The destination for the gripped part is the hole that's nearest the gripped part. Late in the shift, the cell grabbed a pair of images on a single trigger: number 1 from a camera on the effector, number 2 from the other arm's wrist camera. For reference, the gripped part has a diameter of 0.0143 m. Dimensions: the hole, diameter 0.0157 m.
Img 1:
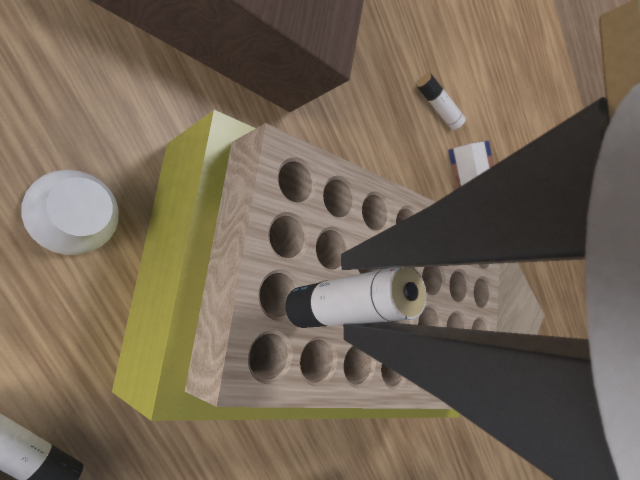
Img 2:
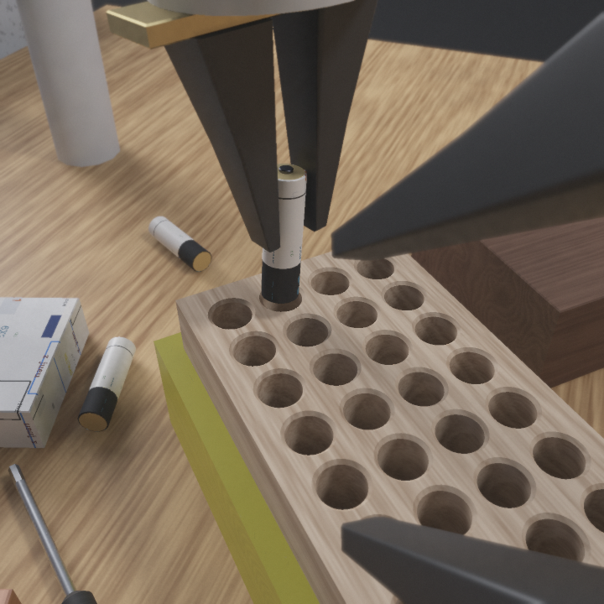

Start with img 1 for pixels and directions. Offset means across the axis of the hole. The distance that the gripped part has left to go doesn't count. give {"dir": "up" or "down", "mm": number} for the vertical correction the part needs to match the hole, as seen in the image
{"dir": "up", "mm": 3.9}
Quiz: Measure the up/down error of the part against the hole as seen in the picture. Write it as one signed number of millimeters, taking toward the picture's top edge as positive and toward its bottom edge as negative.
-3.9 mm
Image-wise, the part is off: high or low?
Low
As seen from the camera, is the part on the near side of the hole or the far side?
far
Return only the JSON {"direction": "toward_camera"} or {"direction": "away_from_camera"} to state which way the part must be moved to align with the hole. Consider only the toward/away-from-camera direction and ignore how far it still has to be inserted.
{"direction": "toward_camera"}
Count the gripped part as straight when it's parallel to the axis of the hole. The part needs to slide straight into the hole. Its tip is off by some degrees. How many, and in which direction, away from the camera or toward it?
3 degrees, away from the camera.
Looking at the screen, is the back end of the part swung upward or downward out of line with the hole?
upward
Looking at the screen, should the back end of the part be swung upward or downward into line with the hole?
downward
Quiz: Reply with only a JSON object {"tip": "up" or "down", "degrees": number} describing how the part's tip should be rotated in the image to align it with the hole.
{"tip": "up", "degrees": 7}
